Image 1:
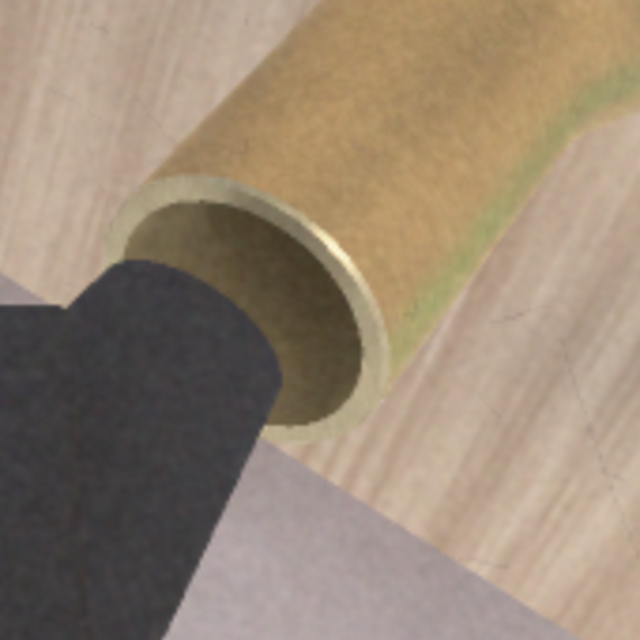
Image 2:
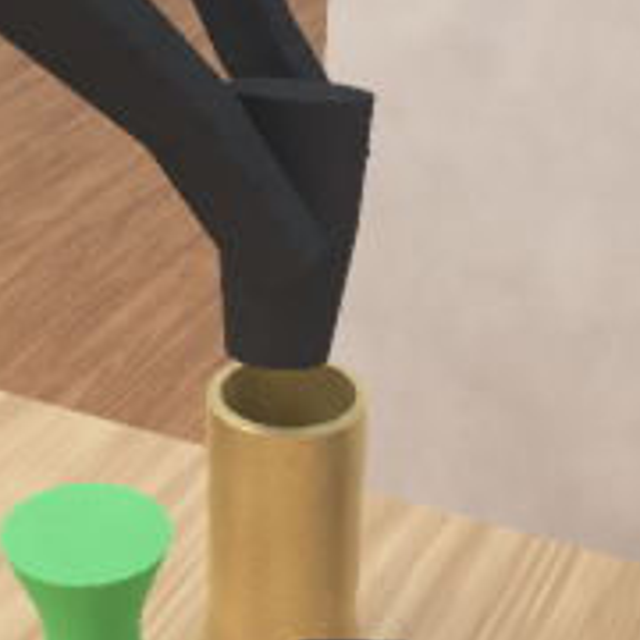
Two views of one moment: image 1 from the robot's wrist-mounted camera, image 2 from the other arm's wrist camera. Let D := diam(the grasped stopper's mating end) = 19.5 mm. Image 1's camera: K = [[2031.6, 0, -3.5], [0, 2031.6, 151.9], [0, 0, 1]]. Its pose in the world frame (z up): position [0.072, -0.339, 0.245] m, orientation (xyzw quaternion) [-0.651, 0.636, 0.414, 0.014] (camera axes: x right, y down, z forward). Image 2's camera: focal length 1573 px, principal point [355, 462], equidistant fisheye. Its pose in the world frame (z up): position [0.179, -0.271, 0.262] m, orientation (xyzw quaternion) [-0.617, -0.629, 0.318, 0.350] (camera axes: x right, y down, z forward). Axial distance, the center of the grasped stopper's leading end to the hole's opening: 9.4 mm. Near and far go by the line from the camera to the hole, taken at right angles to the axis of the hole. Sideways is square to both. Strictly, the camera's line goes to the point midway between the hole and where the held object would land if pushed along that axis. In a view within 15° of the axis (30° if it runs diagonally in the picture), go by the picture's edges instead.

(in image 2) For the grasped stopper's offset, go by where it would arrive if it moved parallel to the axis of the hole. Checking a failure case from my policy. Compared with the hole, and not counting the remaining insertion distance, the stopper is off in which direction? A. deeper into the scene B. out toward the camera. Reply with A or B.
B

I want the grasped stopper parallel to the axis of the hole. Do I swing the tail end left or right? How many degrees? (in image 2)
3° left

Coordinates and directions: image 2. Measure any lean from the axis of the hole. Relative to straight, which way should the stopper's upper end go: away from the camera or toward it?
Its upper end should go toward the camera.

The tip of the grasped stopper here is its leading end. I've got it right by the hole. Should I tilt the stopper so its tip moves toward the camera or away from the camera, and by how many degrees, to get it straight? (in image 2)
Tip away from the camera, 12°

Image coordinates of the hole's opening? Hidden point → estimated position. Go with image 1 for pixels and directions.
[238, 316]

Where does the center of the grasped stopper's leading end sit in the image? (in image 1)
[187, 336]

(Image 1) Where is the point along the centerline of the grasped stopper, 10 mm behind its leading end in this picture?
[112, 443]

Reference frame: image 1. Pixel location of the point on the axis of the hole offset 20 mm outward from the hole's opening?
[96, 482]

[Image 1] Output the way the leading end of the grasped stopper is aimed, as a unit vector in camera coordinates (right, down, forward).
[0.55, -0.66, 0.51]

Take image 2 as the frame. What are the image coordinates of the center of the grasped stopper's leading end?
[277, 353]

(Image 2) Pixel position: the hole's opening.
[288, 391]

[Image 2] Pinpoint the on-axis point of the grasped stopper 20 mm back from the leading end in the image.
[288, 215]

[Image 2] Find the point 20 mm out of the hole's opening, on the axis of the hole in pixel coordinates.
[292, 269]

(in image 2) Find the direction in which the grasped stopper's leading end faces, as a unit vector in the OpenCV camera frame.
[-0.09, 0.93, 0.37]

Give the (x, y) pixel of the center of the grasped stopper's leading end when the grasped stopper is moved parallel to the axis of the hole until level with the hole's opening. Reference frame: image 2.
[275, 410]

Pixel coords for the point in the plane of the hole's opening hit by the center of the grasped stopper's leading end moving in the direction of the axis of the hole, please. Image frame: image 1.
[252, 262]
